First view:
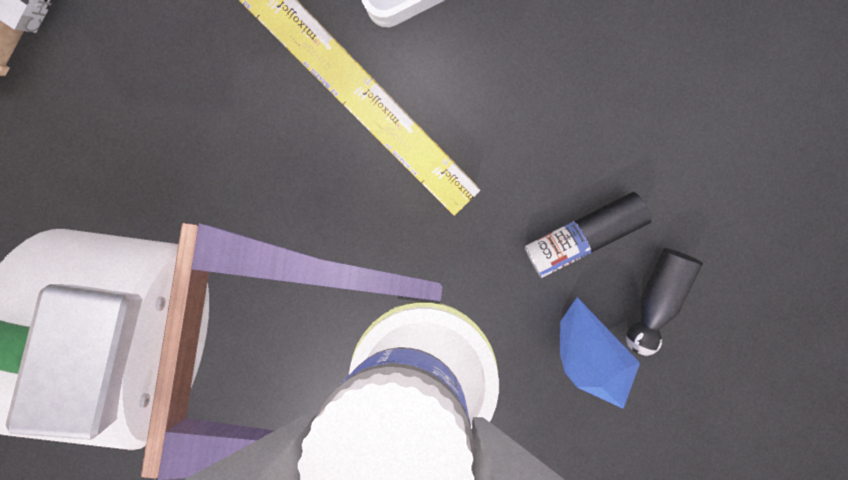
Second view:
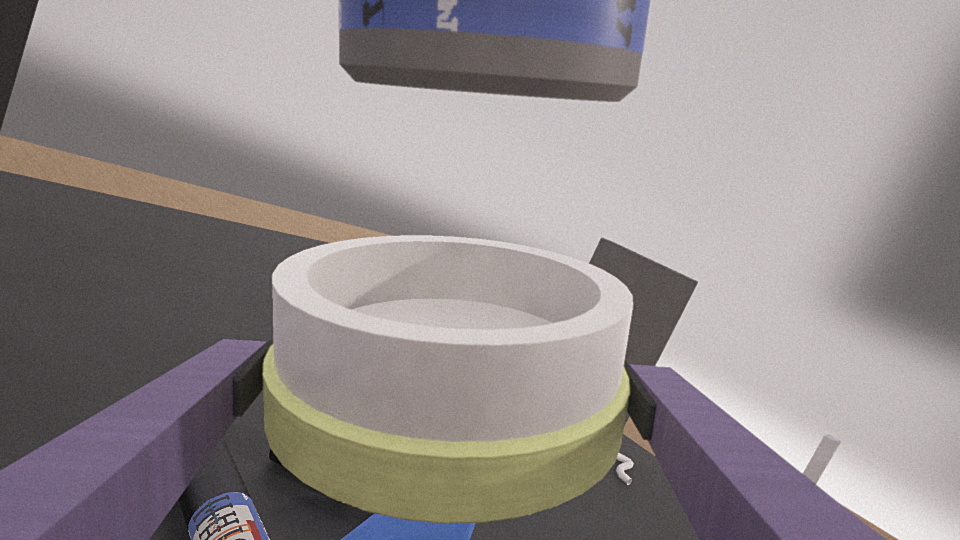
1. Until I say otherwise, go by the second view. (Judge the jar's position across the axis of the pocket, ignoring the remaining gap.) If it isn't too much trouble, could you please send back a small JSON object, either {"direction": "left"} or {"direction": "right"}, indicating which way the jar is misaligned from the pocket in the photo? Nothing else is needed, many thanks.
{"direction": "right"}
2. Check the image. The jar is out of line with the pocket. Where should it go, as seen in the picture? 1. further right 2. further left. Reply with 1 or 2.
2
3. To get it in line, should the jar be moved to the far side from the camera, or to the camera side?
To the far side from the camera, 5.6 mm.
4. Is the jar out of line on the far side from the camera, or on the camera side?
On the camera side, 5.6 mm.
